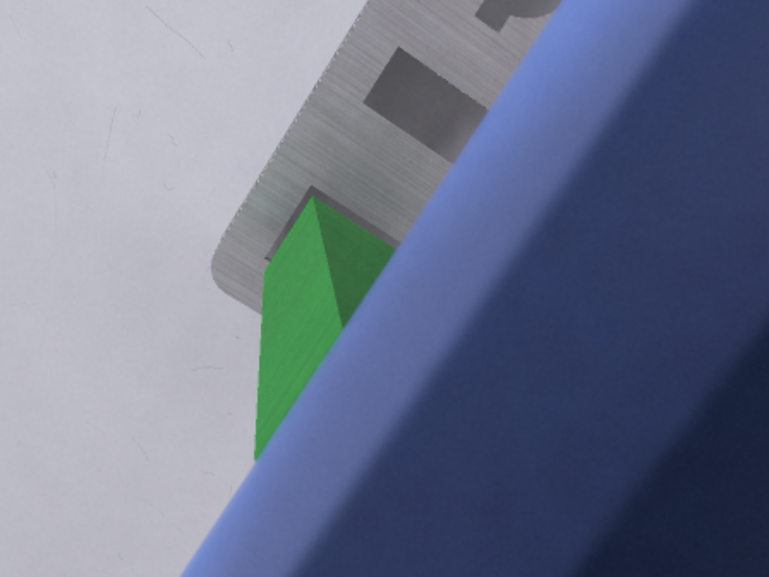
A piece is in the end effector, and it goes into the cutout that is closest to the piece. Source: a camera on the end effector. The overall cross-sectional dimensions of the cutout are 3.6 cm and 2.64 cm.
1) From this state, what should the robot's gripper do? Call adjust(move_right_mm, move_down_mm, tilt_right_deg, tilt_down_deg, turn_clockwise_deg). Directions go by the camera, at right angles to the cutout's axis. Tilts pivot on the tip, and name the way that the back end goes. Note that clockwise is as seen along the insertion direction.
adjust(0.3, -0.1, 0, 0, 0)

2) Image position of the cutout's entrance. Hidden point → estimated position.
[337, 253]

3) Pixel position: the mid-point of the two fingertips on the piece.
[377, 393]

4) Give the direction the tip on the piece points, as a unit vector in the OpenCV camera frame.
[-0.09, -0.31, 0.94]

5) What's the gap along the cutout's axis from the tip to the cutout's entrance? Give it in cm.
Unclear from nearly end-on: probably 0.90 to 4.10 cm. A side view would help.

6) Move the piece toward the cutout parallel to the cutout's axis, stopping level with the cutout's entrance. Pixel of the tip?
[336, 253]
